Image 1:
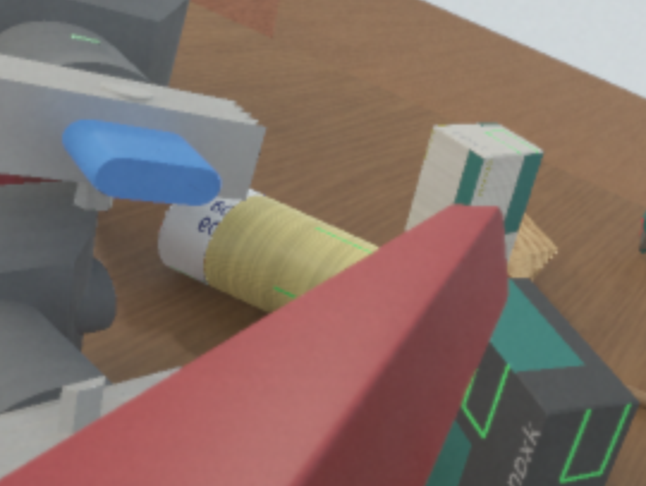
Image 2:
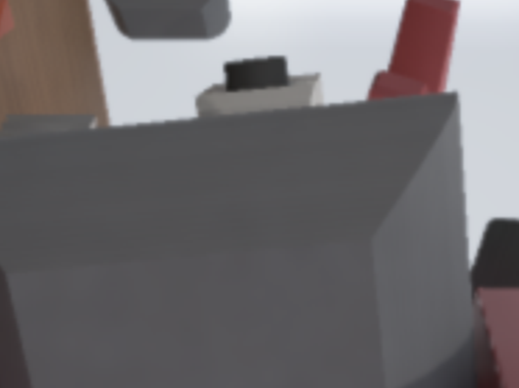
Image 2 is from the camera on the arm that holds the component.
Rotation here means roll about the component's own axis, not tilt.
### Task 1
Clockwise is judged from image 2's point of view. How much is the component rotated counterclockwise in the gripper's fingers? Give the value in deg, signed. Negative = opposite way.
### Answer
7
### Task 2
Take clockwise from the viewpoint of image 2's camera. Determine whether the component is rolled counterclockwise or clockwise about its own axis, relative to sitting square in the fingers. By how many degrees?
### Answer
7° counterclockwise
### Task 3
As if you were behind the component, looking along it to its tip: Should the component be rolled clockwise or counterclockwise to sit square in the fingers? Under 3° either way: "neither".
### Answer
clockwise
